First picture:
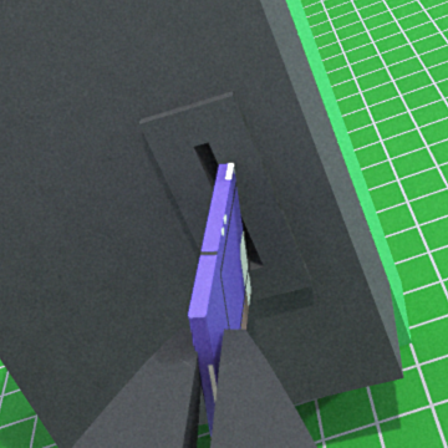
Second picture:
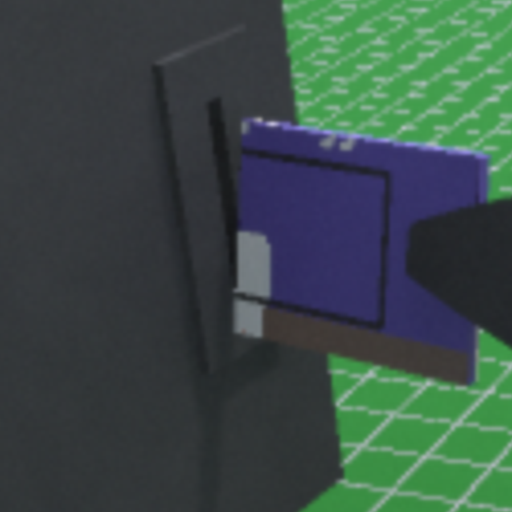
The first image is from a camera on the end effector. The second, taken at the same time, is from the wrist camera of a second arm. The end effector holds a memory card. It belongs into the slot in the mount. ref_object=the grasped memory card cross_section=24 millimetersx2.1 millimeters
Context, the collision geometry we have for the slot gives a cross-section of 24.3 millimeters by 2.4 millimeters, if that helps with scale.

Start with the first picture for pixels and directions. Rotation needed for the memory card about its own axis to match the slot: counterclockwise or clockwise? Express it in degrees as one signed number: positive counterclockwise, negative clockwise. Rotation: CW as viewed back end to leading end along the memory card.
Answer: +14
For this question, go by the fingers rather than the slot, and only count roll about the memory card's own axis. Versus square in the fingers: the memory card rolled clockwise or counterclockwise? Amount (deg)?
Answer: counterclockwise, 6°
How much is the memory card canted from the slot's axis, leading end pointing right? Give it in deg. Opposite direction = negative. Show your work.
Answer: Leading end at (235, 228)
30 mm back along its center line: (212, 377)
If it were straight, that would be at (223, 374)
The difference has a component of 11.0 px left
At about 8.11 px/mm, that's 11.0 / 8.11 = 1.4 mm
Its back end leans asin(1.4 / 30) = 3° that way, so its leading end points right
=> +3
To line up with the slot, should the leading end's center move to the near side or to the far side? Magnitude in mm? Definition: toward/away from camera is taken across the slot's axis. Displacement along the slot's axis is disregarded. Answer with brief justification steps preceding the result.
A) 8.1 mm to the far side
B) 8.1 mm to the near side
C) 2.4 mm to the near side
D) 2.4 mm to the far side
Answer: The first picture: leading end at (235, 228), slot at (230, 209)
The second picture: leading end at (243, 226), slot at (228, 202)
Let g be the gap along the axis, d the offset away from the first picture's camera, and s the offset to the right in the first picture
s ≈ 1.2 mm
In the first picture it looks 2.9 mm out along the axis: 0.58 g + 0.82 d - 0.01 s = 2.9
In the second picture it looks 2.0 mm out along the axis: 0.78 g + 0.01 d + 0.63 s = 2.0
Solving: g = 1.6 mm, d = 2.4 mm
=> C
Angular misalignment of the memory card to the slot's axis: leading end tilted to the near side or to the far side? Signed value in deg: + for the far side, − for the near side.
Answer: -1
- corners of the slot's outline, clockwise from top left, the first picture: (193, 146), (208, 142), (264, 266), (249, 270)
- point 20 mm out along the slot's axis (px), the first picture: (221, 295)
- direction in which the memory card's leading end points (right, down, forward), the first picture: [0.09, -0.50, 0.86]
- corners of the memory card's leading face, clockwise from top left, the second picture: (240, 120), (253, 119), (246, 328), (233, 331)
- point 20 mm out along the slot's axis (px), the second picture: (375, 224)
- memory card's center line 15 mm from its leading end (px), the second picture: (348, 246)
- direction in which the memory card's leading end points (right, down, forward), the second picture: [-0.80, -0.15, 0.59]
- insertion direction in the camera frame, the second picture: [-0.82, -0.13, 0.55]
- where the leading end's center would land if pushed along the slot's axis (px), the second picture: (232, 224)
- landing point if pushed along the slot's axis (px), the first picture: (236, 222)
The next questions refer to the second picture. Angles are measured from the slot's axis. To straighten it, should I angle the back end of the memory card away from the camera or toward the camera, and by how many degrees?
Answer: Away from the camera, 3 degrees
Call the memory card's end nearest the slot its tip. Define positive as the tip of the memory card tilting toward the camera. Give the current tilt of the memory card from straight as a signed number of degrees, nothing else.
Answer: -3
